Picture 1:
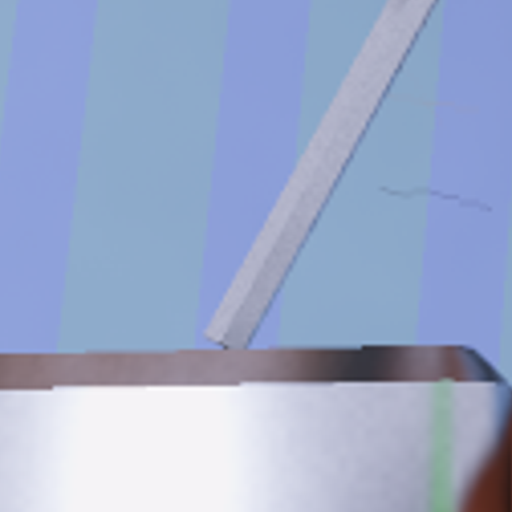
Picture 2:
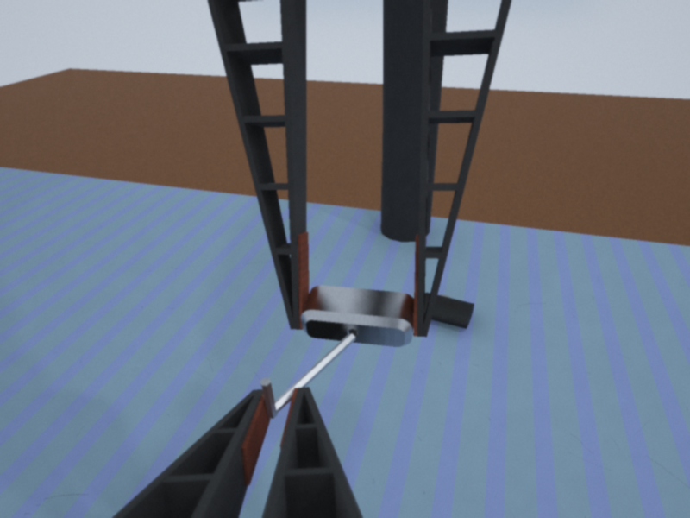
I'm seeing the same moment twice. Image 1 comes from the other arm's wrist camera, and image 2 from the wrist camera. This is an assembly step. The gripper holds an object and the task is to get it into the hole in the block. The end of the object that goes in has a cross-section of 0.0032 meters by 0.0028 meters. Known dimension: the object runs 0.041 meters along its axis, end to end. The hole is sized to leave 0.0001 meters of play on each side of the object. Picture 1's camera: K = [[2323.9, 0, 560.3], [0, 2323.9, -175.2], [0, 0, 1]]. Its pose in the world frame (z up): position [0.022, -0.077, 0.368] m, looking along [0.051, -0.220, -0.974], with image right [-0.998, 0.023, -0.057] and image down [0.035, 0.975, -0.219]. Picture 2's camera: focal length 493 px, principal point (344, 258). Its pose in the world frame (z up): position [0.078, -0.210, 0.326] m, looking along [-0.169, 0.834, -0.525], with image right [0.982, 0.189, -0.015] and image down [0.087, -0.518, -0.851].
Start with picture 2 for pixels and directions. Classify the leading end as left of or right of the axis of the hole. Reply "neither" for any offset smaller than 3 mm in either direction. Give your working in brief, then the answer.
Leading end at (352, 336), hole at (352, 332)
Gap along the axis ≈ 0.7 mm
Pushed straight in, it lands at (352, 335)
Its miss has a component of 0.6 px right
Scale that way ≈ 2.83 px/mm
Offset = 0.6 / 2.83 = 0.2 mm
Answer: neither
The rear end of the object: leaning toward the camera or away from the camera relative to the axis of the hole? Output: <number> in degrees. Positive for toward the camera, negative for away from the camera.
-5
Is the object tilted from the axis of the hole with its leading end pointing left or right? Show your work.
Leading end at (352, 336)
30 mm back along its center line: (293, 391)
If it were straight, that would be at (335, 407)
The difference has a component of 45.4 px left
At about 3.21 px/mm, that's 45.4 / 3.21 = 14.1 mm
Its rear end leans asin(14.1 / 30) = 28° that way, so its leading end points right
Answer: right
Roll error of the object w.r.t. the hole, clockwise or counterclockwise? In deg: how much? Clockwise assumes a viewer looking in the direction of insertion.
Unclear from this view: probably between 33° clockwise and 5° counterclockwise. A closer look or another angle would help.
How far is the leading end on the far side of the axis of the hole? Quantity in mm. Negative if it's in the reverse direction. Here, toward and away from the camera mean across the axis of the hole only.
+1.1
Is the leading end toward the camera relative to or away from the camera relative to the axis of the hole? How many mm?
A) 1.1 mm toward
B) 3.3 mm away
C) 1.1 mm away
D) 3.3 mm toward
C
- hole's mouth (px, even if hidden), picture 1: (219, 356)
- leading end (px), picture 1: (222, 347)
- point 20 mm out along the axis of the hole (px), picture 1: (228, 59)
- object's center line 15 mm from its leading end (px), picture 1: (332, 147)
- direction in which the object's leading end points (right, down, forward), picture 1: [-0.46, 0.85, -0.25]
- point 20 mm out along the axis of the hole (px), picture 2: (341, 377)
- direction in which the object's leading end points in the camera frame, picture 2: [0.63, -0.48, 0.60]
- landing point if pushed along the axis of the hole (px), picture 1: (222, 358)
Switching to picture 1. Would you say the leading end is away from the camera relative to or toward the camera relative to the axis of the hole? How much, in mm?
away, 1.1 mm
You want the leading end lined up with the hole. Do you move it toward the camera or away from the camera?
toward
